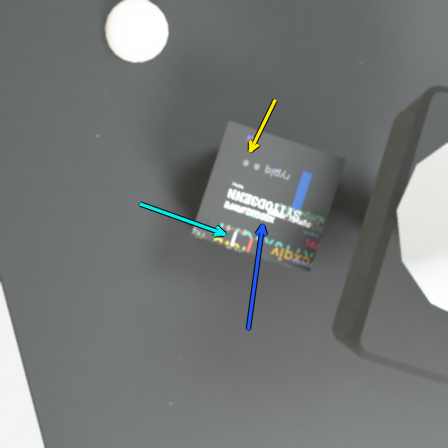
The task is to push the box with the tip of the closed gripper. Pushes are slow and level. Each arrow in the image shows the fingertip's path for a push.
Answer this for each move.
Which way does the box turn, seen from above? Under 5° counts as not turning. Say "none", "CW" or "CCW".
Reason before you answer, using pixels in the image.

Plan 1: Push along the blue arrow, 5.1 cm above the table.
Center of mass: (264, 201)
Path: (248, 328) to (262, 225)
The line of the push goes through the center of mass.
That leaves almost no lever to turn it.
Answer: none
